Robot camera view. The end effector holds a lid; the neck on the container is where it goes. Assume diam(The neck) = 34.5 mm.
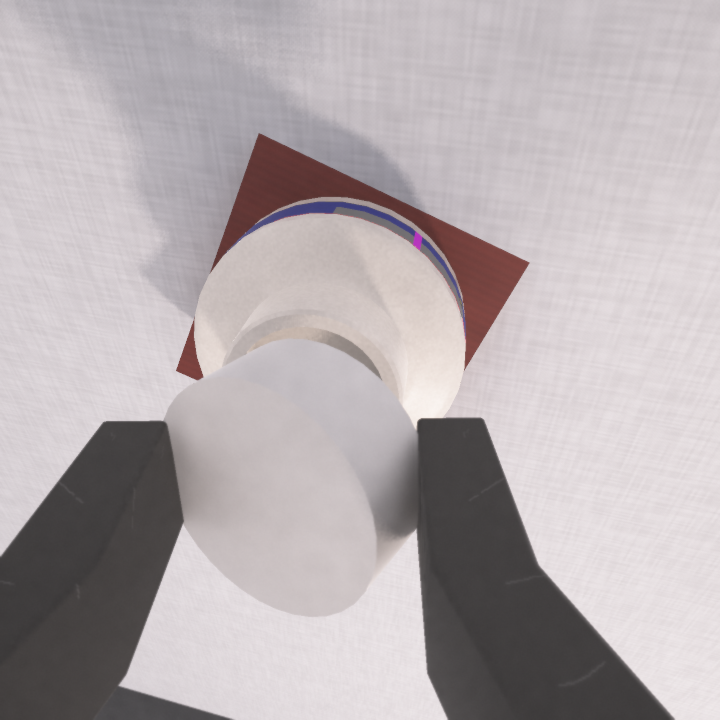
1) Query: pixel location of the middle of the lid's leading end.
[320, 451]
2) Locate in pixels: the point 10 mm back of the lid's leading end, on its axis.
[283, 482]
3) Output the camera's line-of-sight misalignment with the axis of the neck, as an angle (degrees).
33
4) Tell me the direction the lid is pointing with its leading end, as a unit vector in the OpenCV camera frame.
[0.51, -0.36, 0.78]
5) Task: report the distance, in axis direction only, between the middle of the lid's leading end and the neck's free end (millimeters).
17
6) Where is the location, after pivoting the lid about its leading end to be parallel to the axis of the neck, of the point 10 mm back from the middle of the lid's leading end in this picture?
[308, 490]
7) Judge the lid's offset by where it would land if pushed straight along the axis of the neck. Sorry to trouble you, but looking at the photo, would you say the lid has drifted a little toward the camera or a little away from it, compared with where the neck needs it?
toward
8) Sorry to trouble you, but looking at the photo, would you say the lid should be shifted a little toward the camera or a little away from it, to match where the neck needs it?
away
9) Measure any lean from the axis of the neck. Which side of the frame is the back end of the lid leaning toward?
Left
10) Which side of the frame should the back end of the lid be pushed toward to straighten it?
Right
